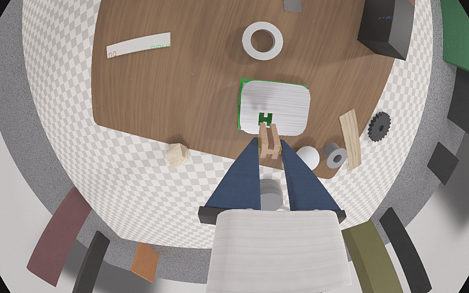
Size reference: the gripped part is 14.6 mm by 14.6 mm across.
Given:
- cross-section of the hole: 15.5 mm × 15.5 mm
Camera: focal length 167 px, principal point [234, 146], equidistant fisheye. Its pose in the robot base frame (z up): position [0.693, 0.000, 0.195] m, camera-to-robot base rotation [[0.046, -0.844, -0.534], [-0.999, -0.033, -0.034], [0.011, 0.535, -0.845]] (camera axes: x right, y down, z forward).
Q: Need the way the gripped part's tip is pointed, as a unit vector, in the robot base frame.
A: [0.10, -0.08, -0.99]
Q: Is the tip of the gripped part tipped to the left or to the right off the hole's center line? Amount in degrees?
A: 5 degrees right
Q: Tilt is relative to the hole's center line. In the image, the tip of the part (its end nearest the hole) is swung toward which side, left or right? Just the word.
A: right
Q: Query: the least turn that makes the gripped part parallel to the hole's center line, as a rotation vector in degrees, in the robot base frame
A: [5, 15, -1]
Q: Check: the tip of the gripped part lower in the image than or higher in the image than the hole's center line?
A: Lower
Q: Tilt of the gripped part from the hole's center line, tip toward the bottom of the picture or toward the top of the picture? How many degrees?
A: 15 degrees up
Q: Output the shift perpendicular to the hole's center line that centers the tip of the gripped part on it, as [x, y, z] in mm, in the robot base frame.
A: [2.0, -4.5, -0.3]
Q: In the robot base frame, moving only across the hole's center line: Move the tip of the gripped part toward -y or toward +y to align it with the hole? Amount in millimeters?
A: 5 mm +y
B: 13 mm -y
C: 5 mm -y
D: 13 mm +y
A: C
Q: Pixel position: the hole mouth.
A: [265, 119]
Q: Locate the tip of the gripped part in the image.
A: [266, 129]
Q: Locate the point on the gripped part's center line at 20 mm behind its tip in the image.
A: [268, 141]
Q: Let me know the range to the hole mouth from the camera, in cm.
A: 19.0 cm
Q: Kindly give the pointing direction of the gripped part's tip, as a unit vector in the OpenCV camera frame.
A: [0.08, -0.62, 0.78]
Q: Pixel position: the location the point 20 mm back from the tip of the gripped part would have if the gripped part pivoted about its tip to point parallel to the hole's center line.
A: [271, 136]
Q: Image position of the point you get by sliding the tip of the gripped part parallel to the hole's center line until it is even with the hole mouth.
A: [261, 121]
